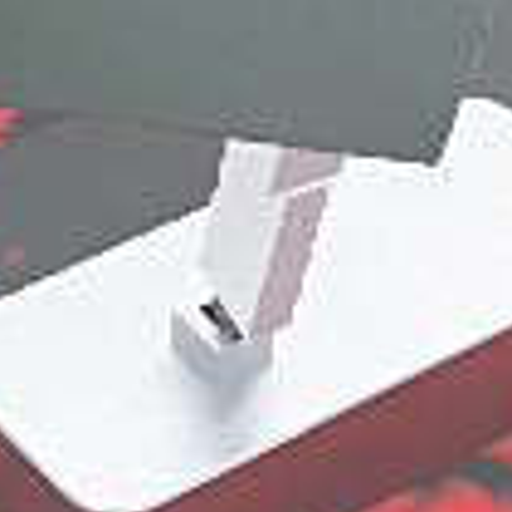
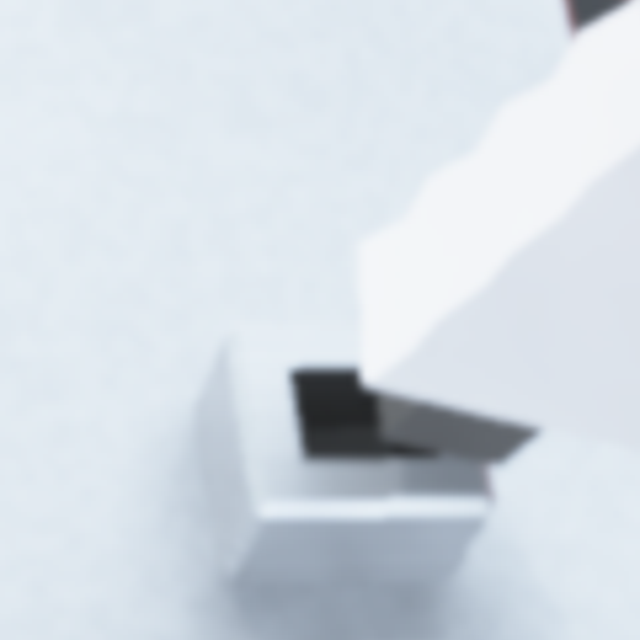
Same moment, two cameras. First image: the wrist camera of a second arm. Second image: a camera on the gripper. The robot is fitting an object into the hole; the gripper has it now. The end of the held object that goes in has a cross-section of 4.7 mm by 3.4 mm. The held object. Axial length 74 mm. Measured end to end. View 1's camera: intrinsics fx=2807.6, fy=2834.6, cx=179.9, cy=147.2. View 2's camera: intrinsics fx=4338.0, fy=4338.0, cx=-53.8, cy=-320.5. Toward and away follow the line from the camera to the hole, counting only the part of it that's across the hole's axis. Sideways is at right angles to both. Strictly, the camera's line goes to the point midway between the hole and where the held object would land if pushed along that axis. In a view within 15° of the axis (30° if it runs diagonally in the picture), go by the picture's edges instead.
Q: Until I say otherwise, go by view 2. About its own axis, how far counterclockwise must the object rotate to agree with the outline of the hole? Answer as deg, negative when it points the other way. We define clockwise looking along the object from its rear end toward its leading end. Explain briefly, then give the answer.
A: Across its leading end, its midline runs from [376, 395] to [496, 424]
Matched to the hole, that would run from [377, 404] to [495, 416]
So it's rolled about 8° clockwise
Answer: 8
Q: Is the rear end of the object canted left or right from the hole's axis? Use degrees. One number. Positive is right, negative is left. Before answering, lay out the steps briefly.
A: Leading end at [436, 410]
10 mm back along its center line: [584, 281]
If it were straight, that would be at [514, 271]
The difference has a component of 66.6 px right
At about 31.13 px/mm, that's 66.6 / 31.13 = 2.1 mm
Its rear end leans asin(2.1 / 10) = 12° that way, so its leading end points left
Answer: 12
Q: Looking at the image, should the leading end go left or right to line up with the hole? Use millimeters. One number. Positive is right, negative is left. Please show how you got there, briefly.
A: Leading end at [436, 410], hole at [363, 412]
Gap along the axis ≈ 0.7 mm
Pushed straight in, it lands at [431, 419]
Its miss has a component of 63.4 px right
Scale that way ≈ 29.38 px/mm
Offset = 63.4 / 29.38 = 2.2 mm
Answer: -2.2
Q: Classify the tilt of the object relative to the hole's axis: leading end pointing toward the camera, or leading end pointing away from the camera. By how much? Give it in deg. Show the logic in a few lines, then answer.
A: Leading end at [436, 410]
10 mm back along its center line: [584, 281]
If it were straight, that would be at [514, 271]
The difference has a component of 30.8 px away from the camera
At about 25.6 px/mm, that's 30.8 / 25.6 = 1.2 mm
Its rear end leans asin(1.2 / 10) = 7° that way, so its leading end points toward the camera
Answer: Toward, 7°
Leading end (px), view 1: [235, 322]
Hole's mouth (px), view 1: [223, 314]
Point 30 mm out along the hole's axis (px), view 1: [234, 74]
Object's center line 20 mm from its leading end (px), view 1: [270, 196]
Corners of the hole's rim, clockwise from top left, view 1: [195, 308], [222, 295], [251, 320], [224, 333]
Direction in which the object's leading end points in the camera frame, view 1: [-0.15, 0.65, 0.74]
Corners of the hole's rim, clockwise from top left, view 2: [286, 366], [422, 364], [440, 458], [302, 461]
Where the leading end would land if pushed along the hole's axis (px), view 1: [235, 327]
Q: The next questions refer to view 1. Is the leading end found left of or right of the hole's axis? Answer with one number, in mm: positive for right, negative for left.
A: 1.3
